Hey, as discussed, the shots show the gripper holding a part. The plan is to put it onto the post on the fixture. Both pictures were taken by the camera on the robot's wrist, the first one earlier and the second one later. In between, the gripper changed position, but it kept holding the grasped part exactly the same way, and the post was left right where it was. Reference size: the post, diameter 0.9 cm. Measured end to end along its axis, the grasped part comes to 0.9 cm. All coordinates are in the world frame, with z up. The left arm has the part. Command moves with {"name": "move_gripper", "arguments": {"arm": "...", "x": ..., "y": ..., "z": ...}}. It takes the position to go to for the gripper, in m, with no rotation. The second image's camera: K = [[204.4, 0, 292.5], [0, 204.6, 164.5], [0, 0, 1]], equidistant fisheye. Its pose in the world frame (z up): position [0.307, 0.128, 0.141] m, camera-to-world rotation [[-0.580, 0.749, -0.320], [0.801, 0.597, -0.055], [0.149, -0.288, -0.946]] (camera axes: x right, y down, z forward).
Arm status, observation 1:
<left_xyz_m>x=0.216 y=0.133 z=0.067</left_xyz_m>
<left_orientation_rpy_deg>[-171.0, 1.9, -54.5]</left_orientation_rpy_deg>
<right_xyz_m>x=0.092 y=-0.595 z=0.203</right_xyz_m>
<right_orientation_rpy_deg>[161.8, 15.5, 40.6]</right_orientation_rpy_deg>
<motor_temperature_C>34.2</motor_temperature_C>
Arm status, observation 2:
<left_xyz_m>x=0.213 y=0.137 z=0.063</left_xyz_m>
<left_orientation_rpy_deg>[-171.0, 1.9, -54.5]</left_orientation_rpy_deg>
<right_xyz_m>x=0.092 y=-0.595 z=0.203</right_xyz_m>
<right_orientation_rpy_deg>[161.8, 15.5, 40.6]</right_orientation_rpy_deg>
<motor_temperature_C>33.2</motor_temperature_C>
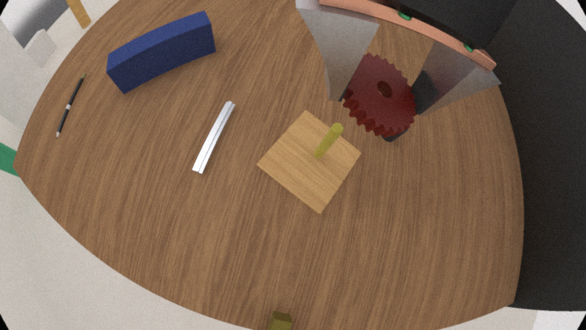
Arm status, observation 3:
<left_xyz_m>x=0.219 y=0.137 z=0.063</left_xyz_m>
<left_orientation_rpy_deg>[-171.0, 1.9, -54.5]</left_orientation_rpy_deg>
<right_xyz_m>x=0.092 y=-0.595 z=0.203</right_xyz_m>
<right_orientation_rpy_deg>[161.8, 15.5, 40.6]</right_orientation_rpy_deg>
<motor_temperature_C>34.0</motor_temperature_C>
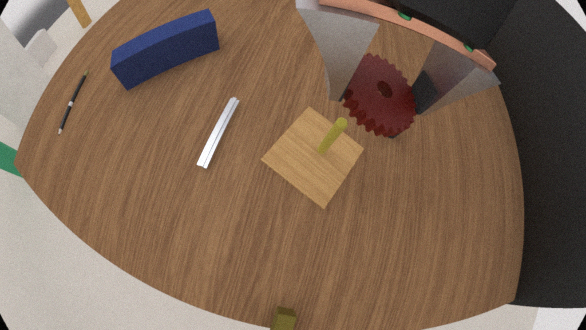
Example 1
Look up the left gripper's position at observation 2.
x=0.213 y=0.137 z=0.063
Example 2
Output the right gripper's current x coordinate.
0.092 m
